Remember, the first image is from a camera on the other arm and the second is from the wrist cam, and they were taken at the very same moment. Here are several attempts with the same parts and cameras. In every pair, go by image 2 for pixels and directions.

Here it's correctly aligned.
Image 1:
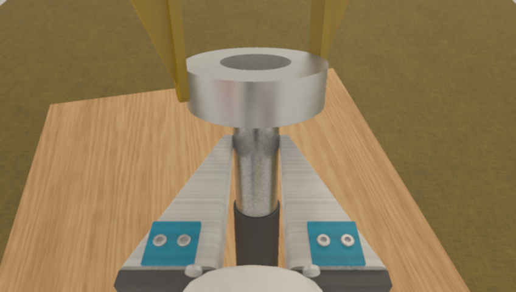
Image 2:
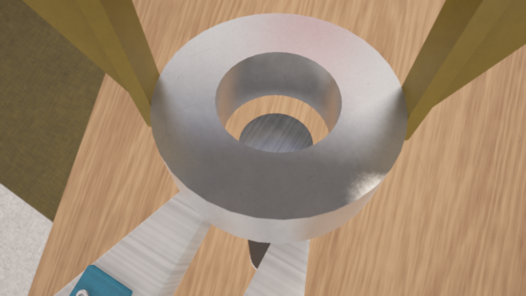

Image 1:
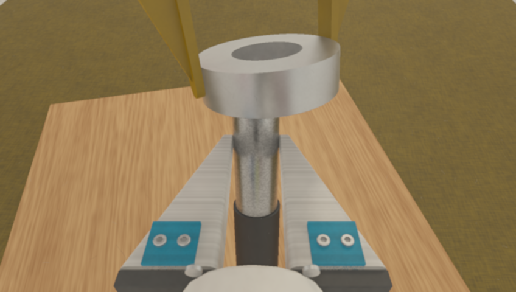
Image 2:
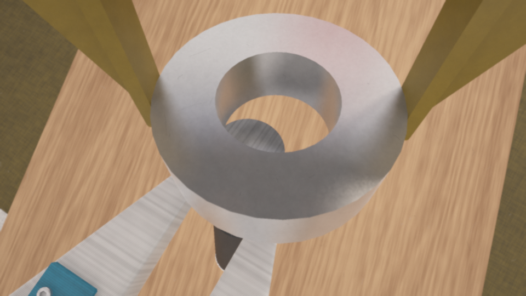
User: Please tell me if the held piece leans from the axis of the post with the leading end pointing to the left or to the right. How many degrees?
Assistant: right, 6.0°
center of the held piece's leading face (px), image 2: [276, 137]
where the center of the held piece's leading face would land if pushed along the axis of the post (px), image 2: [272, 150]

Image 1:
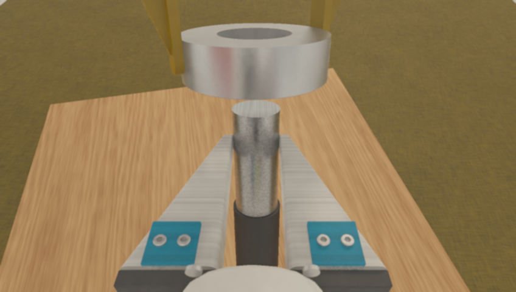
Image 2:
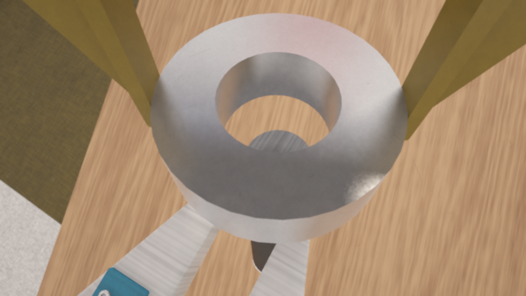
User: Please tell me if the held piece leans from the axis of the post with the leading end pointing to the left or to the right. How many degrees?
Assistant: right, 0.3°
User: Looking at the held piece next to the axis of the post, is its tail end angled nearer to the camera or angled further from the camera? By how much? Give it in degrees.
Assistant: 0.0°
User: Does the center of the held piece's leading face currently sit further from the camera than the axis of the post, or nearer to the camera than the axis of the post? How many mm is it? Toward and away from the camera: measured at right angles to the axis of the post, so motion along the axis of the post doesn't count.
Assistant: nearer, 1.8 mm
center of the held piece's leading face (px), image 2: [276, 137]
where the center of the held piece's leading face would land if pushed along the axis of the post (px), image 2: [274, 162]
